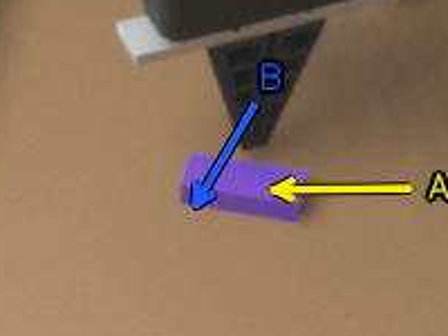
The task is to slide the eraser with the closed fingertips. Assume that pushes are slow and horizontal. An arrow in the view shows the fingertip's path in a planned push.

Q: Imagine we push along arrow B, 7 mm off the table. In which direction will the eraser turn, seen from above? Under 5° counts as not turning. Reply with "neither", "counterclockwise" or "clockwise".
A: counterclockwise
